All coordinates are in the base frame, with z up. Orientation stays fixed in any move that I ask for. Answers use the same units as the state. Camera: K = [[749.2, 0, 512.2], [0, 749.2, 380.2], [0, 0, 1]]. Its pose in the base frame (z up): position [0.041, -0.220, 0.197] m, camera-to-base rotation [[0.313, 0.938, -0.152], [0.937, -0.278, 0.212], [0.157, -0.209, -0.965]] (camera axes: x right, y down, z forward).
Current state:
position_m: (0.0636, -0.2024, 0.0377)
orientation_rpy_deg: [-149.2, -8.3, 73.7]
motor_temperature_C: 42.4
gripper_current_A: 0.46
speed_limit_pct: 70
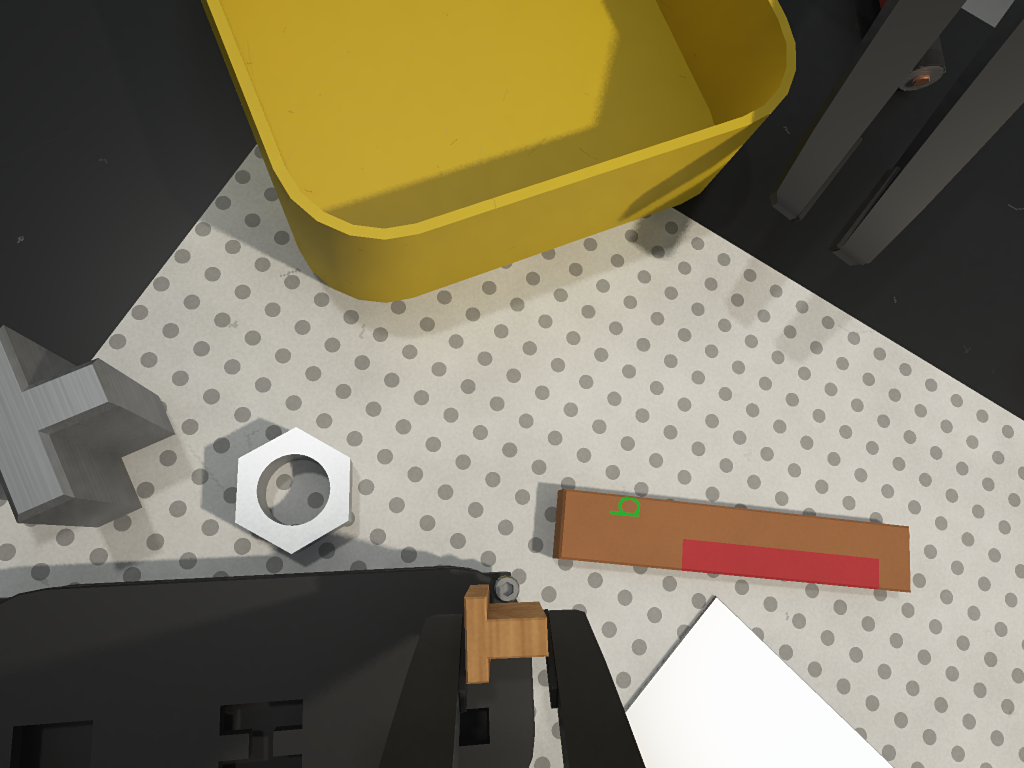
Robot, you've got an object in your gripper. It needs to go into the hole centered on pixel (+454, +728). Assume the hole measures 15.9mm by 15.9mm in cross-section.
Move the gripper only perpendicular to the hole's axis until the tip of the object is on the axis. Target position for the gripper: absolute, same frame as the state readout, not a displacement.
(0.0837, -0.2197, 0.0377)
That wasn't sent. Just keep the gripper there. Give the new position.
(0.0636, -0.2024, 0.0377)
